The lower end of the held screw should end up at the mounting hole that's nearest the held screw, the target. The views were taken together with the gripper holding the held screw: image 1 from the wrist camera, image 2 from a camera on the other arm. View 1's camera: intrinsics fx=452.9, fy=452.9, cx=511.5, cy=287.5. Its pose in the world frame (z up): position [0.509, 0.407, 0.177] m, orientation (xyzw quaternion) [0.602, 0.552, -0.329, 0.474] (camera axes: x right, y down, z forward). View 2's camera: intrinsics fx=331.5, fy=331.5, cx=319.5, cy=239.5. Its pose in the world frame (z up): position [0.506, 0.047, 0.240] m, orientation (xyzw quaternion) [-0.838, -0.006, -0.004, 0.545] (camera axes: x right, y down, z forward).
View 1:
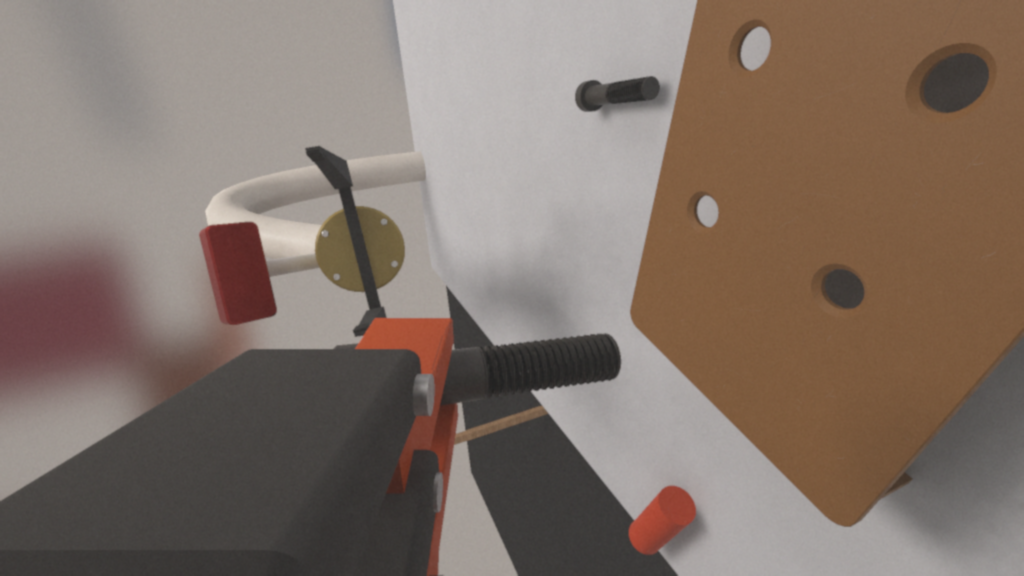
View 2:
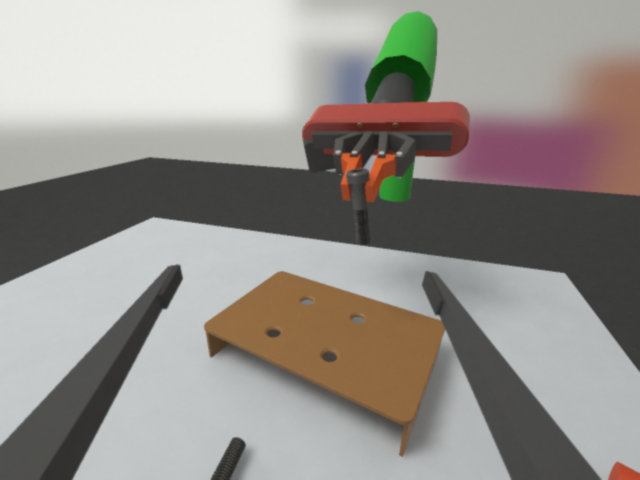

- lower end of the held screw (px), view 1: (609, 356)
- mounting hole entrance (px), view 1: (837, 290)
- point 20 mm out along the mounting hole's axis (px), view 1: (791, 305)
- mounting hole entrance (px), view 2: (358, 317)
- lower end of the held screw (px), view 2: (363, 243)
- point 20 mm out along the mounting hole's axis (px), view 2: (359, 300)
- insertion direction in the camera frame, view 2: [-0.01, 0.91, 0.41]
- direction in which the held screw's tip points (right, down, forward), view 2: [0.13, 0.90, 0.42]
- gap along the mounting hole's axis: 81 mm
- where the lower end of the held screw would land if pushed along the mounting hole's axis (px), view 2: (357, 318)
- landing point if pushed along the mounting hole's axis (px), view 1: (831, 288)
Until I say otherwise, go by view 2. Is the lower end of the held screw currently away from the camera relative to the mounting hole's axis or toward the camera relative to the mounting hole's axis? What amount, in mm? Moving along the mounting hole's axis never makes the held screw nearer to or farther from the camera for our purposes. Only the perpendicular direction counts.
2 mm toward
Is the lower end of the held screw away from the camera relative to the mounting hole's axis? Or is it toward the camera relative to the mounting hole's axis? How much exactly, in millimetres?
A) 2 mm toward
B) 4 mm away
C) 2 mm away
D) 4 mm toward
A
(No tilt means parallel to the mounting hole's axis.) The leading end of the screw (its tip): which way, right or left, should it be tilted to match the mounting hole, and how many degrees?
Left, 8°
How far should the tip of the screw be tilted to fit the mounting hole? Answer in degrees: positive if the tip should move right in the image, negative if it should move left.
-8°
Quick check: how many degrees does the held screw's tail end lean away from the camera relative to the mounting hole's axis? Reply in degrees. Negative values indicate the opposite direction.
-3
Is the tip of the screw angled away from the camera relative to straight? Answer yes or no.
yes
